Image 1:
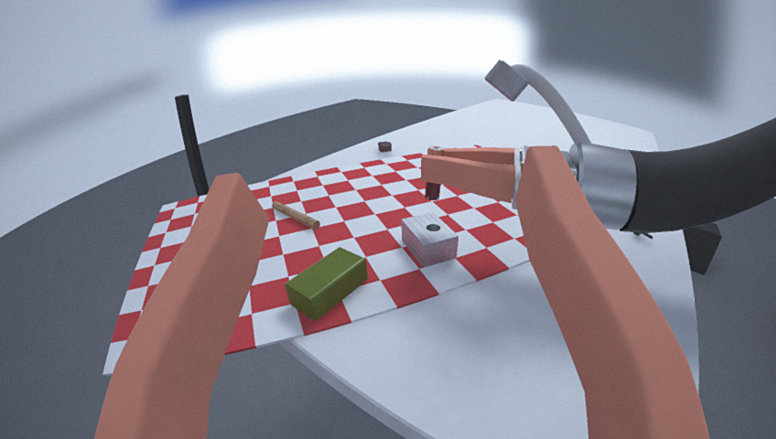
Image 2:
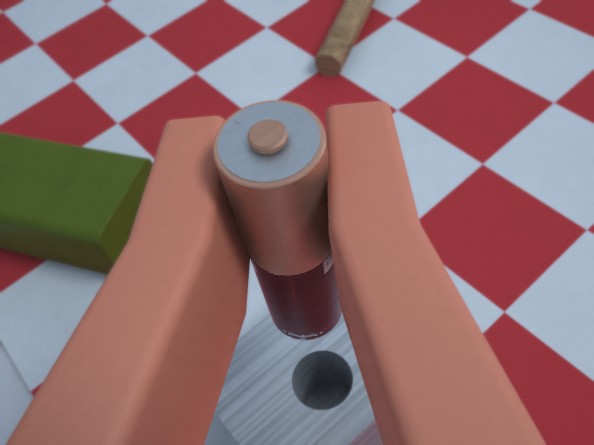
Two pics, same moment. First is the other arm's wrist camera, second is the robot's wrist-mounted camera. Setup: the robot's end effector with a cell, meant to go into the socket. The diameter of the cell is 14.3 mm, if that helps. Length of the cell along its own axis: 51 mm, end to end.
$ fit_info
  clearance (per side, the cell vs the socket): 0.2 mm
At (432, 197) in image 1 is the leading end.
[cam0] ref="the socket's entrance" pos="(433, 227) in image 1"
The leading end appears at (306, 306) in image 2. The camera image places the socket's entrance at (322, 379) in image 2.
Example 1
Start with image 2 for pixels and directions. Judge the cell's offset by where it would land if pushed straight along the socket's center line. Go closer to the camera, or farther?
Closer.
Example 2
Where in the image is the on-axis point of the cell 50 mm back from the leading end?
(268, 140)
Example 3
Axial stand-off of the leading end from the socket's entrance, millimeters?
33.4 mm
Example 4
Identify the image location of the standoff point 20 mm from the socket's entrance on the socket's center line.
(312, 345)
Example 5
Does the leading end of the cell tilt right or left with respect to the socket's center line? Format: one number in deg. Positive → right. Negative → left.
-1
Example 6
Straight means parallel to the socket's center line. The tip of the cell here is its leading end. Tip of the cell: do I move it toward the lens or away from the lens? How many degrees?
Toward the lens, 3°
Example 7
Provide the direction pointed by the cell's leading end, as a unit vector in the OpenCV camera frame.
[0.11, 0.53, 0.84]
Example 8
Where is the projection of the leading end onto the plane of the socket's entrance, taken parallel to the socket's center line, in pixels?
(322, 369)
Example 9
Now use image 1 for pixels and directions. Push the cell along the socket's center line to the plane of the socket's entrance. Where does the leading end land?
(431, 227)
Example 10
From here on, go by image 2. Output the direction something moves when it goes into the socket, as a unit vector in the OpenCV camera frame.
[0.13, 0.57, 0.81]
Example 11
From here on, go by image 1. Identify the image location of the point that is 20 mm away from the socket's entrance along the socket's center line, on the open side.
(434, 210)
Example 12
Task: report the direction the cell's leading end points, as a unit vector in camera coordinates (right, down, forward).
[-0.02, 0.87, 0.49]
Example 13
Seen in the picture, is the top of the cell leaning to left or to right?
right
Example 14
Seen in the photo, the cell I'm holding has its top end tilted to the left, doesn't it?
No
